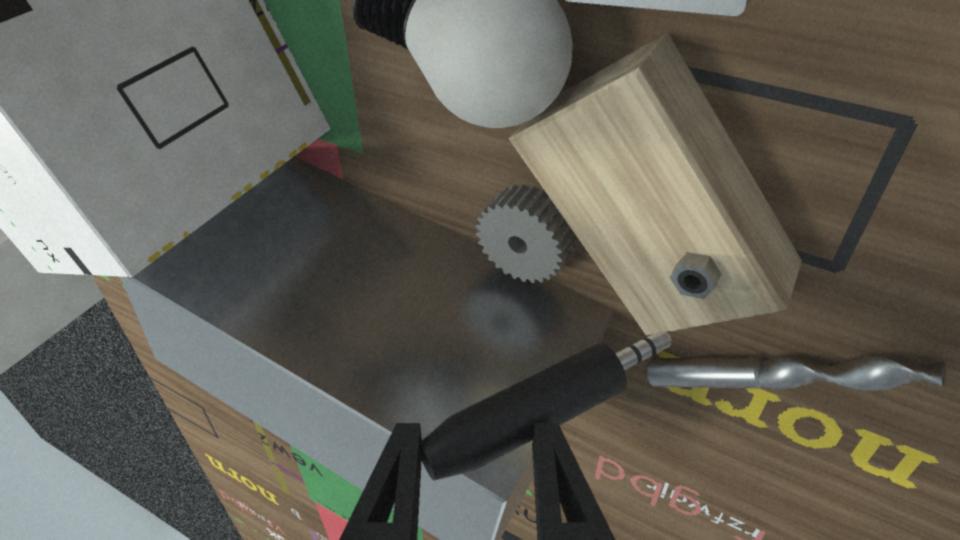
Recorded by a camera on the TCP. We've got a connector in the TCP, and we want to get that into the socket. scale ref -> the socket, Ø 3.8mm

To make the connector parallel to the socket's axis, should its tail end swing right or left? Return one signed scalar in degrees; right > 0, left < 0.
30

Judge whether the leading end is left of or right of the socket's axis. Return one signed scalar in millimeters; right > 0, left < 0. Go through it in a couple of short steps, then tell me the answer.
Leading end at (666, 337), socket at (692, 282)
Gap along the axis ≈ 17.4 mm
Pushed straight in, it lands at (692, 282)
Its miss has a component of 0.3 px right
Scale that way ≈ 4.97 px/mm
Offset = 0.3 / 4.97 = 0.1 mm
Final answer: 0.1

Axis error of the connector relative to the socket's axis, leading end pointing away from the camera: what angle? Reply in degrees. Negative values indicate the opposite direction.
-4

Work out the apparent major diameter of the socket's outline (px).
19 px

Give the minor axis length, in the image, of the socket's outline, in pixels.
13 px

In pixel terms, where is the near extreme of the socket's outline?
(695, 275)

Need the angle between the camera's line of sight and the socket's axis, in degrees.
43°

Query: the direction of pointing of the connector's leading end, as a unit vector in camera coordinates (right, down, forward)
[0.87, -0.36, 0.35]
